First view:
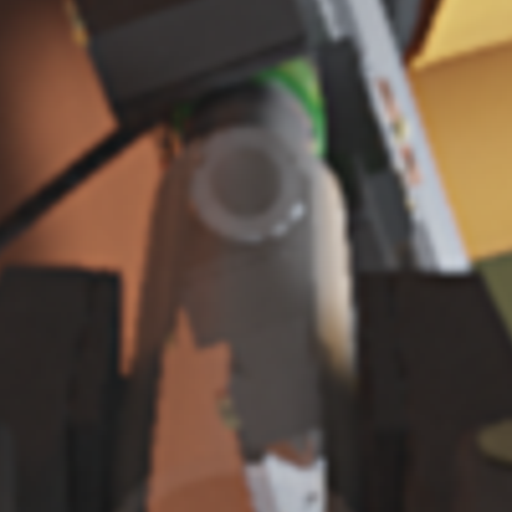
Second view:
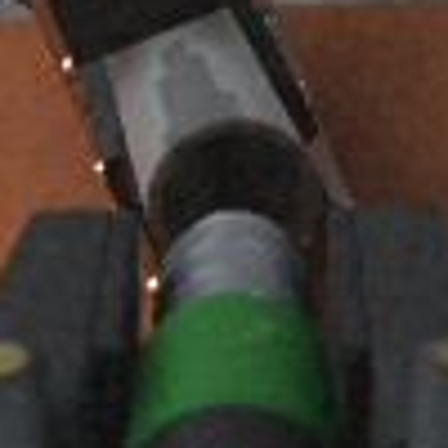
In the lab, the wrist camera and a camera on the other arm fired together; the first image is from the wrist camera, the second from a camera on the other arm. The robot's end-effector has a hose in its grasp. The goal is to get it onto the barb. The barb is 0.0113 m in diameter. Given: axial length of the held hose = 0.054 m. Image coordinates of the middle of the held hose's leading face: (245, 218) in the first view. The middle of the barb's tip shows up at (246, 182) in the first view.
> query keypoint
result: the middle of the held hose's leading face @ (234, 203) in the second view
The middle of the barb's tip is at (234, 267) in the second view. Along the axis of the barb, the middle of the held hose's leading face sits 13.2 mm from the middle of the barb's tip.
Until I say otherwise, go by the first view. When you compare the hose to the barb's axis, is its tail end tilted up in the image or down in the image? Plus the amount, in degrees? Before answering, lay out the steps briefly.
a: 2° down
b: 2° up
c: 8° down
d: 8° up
Leading end at (245, 218)
30 mm back along its center line: (240, 384)
If it were straight, that would be at (242, 322)
The difference has a component of 63.8 px down in the image
At about 15.75 px/mm, that's 63.8 / 15.75 = 4.1 mm
Its tail end leans asin(4.1 / 30) = 8° that way, so its leading end points up in the image
Answer: c
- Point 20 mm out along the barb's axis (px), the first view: (245, 238)
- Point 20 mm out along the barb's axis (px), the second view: (235, 173)
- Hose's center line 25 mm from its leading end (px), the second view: (200, 118)
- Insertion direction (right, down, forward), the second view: [-0.01, 0.40, -0.92]
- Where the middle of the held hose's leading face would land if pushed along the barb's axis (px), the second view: (234, 267)
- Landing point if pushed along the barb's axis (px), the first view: (246, 183)
